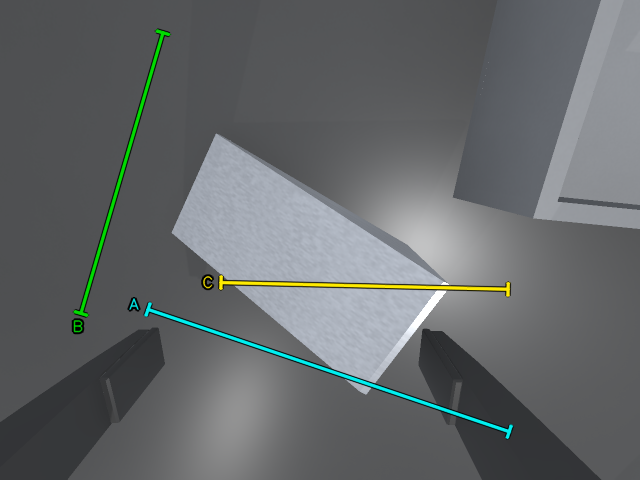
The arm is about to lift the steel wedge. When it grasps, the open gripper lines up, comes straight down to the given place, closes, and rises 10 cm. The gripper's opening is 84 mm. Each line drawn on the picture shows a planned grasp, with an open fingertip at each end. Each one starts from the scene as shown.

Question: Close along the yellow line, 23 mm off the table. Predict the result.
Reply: It slips out of the fingers as they lift.

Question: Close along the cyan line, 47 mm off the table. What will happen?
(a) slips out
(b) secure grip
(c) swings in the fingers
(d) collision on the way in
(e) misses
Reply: e
